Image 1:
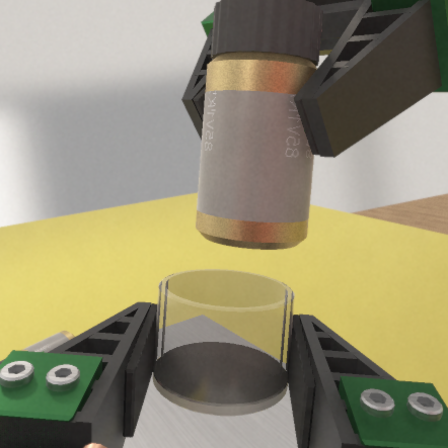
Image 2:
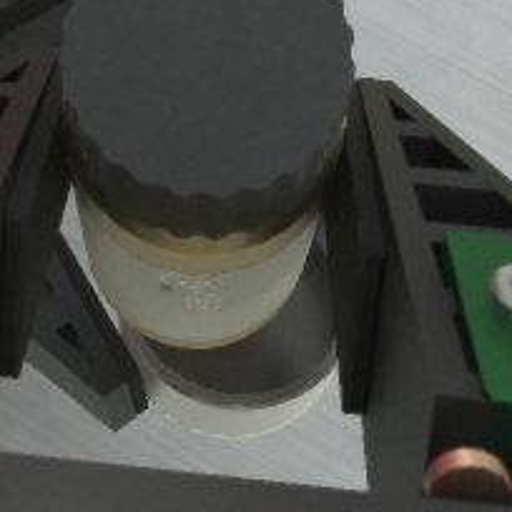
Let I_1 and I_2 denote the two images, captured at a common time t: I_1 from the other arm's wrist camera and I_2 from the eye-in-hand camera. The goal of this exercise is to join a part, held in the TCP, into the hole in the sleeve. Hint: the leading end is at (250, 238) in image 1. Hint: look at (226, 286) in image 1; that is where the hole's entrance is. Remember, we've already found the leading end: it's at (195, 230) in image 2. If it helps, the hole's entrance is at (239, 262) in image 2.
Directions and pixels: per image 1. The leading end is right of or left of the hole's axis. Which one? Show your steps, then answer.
Leading end at (250, 238), hole at (226, 286)
Gap along the axis ≈ 13.3 mm
Pushed straight in, it lands at (246, 292)
Its miss has a component of 19.9 px right
Scale that way ≈ 4.03 px/mm
Offset = 19.9 / 4.03 = 4.9 mm
=> right
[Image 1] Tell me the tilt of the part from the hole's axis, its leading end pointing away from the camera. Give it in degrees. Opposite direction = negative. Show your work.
If it were straight, the part would be seen about 79° from end-on
It's seen about 79° from end-on
Its tail end leans 79 - 79 = 0°
=> 0
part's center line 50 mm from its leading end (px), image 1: (266, 31)
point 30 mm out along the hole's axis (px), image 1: (235, 168)
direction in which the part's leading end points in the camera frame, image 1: [-0.08, 1.00, 0.05]
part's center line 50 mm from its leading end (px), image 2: (206, 67)
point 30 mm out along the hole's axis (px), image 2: (253, 190)
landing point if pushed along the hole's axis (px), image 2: (193, 259)
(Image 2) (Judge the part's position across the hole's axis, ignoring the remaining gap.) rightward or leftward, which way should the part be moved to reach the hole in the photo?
rightward
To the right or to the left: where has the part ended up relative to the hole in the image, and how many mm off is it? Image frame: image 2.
To the left, 6.0 mm
